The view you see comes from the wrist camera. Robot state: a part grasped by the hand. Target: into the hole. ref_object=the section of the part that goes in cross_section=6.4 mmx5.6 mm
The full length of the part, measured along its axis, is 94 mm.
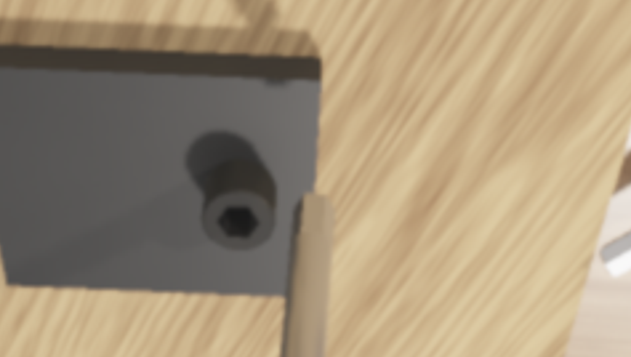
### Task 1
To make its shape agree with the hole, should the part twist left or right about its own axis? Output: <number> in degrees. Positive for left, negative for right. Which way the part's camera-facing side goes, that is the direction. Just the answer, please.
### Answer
-1
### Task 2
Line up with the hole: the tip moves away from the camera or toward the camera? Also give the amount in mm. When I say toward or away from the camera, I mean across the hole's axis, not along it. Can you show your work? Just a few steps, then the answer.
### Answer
Tip at (314, 207), hole at (238, 222)
Gap along the axis ≈ 9.7 mm
Pushed straight in, it lands at (315, 169)
Its miss has a component of 56.8 px toward the camera
Scale that way ≈ 5.19 px/mm
Offset = 56.8 / 5.19 = 10.9 mm
Final answer: away, 10.9 mm
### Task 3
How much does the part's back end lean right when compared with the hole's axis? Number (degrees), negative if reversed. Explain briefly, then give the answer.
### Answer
Tip at (314, 207)
30 mm back along its center line: (303, 341)
If it were straight, that would be at (312, 341)
The difference has a component of 8.5 px left
At about 7.27 px/mm, that's 8.5 / 7.27 = 1.2 mm
Its back end leans asin(1.2 / 30) = 2° that way, so its tip points right
Final answer: -2
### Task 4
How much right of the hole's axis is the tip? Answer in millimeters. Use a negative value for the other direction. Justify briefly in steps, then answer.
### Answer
Tip at (314, 207), hole at (238, 222)
Gap along the axis ≈ 9.7 mm
Pushed straight in, it lands at (315, 169)
Its miss has a component of 74.4 px right
Scale that way ≈ 6.17 px/mm
Offset = 74.4 / 6.17 = 12.1 mm
Final answer: 12.1
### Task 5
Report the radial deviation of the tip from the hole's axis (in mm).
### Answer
16.3 mm
